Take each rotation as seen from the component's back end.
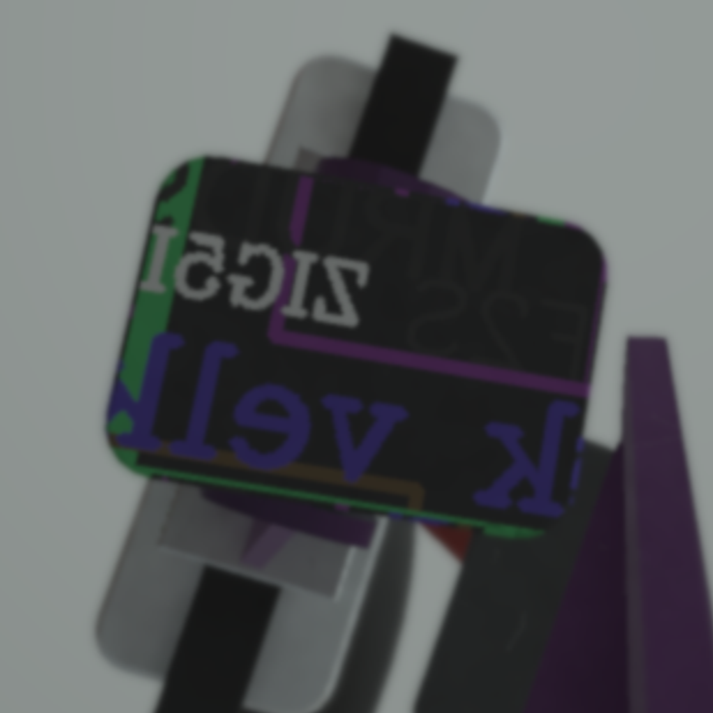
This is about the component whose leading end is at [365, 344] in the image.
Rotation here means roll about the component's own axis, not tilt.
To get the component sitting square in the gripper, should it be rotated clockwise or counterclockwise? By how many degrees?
Counterclockwise, 7.7 deg
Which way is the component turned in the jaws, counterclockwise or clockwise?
Clockwise
